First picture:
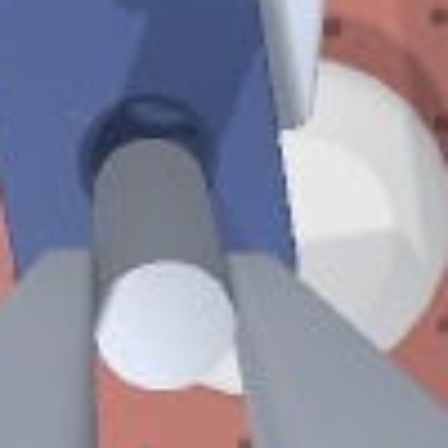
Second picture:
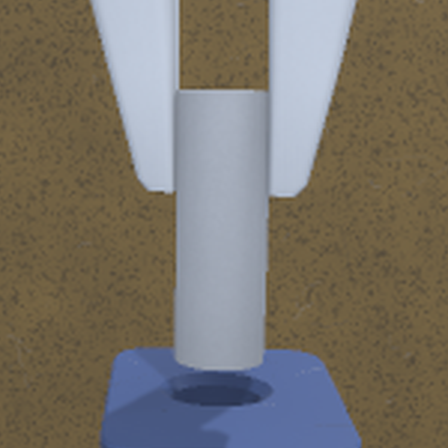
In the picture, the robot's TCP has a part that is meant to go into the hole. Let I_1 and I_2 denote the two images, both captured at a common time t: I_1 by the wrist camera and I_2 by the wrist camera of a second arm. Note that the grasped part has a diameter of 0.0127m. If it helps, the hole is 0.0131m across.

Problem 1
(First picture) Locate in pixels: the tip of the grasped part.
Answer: [150, 192]
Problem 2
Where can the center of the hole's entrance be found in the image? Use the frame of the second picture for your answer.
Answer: [216, 388]
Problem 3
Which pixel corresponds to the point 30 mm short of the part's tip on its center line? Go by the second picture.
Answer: [223, 145]
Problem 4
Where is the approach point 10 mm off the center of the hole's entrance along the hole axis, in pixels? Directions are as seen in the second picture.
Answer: [218, 319]
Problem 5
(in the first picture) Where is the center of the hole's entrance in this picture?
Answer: [148, 162]
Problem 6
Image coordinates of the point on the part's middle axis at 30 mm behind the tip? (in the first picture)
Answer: [161, 295]
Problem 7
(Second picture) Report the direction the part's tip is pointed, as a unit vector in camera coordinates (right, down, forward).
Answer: [0.02, 0.96, 0.27]
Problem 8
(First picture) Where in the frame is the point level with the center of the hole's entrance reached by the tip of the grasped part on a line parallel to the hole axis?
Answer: [148, 182]
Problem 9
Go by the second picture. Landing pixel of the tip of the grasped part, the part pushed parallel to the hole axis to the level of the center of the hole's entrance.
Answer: [217, 383]
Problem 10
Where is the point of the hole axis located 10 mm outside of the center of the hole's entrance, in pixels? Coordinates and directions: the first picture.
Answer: [151, 190]
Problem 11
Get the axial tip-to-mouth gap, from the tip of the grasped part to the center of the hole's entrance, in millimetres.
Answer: 3.8 mm
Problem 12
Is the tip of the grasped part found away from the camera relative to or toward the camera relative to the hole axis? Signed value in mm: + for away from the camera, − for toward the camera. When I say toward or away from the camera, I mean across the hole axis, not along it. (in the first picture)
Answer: 2.3
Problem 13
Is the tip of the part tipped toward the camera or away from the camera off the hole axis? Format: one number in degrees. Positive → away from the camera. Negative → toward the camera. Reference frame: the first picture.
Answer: 0
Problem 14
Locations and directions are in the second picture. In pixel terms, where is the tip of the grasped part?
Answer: [218, 358]
